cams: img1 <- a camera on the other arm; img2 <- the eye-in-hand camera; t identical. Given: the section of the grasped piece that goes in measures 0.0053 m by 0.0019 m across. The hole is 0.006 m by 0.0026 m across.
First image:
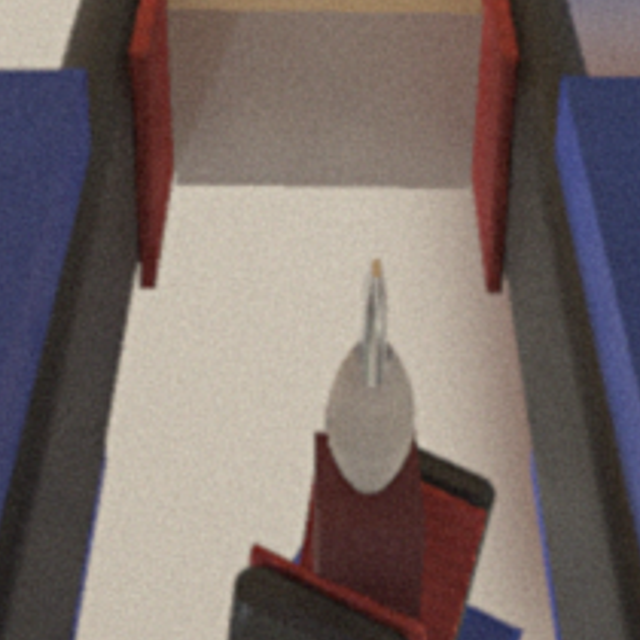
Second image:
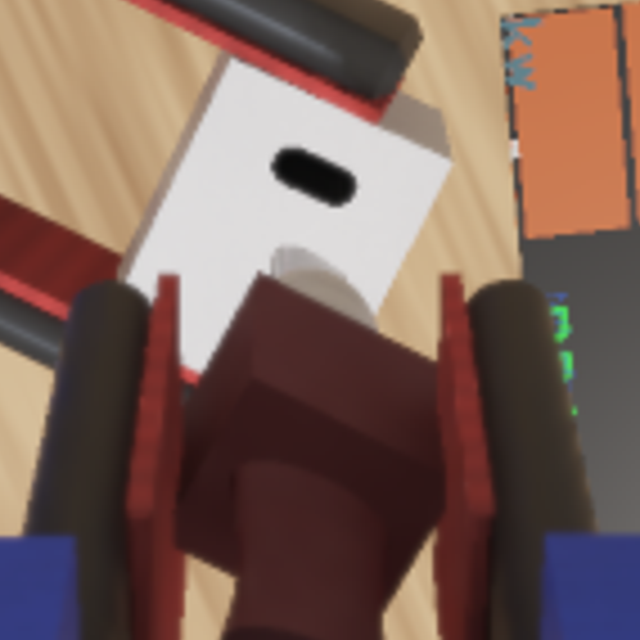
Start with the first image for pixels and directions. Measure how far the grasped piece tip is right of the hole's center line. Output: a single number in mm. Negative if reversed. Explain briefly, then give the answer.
Tip at (376,268), hole at (397,114)
Gap along the axis ≈ 16.6 mm
Pushed straight in, it lands at (382,113)
Its miss has a component of 15.1 px left
Scale that way ≈ 12.65 px/mm
Offset = 15.1 / 12.65 = 1.2 mm
Answer: -1.2
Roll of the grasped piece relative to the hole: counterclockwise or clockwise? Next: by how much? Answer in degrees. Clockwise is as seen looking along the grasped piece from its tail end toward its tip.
3° clockwise
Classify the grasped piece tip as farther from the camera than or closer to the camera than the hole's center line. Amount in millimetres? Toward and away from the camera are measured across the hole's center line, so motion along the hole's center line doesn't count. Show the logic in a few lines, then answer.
The first image: tip at (376,268), hole at (397,114)
The second image: tip at (309,257), hole at (314,176)
Let g be the gap along the axis, d the offset away from the first image's camera, and s the offset to the right in the first image
s ≈ -1.2 mm
In the first image it looks 13.0 mm out along the axis: 0.79 g - 0.62 d = 13.0
In the second image it looks -0.3 mm across the axis (right is positive): 0.92 d + 0.4 s = -0.3
Solving: g = 16.6 mm, d = 0.2 mm
Answer: 0.2 mm farther
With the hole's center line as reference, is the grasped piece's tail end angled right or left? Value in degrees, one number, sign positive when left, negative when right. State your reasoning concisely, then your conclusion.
Tip at (376,268)
30 mm back along its center line: (367,503)
If it were straight, that would be at (367,503)
The difference has a component of 0.0 px right
At about 10.61 px/mm, that's 0.0 / 10.61 = 0.0 mm
Its tail end leans asin(0.0 / 30) = 0° that way
Answer: 0
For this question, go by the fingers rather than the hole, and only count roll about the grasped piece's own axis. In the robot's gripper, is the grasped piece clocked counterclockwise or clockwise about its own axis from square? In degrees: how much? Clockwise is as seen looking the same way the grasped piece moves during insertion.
28° clockwise
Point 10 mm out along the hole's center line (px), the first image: (393,210)
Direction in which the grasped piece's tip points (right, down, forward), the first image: [0.01, -0.83, -0.56]
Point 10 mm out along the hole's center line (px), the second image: (314,213)
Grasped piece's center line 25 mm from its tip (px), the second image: (310,383)
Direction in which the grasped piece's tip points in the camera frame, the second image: [0.00, -0.34, 0.94]
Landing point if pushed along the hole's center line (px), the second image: (309,192)
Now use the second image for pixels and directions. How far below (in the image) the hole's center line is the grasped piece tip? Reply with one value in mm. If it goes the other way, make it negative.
+1.2
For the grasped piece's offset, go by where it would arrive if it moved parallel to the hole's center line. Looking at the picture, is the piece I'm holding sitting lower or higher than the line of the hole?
lower
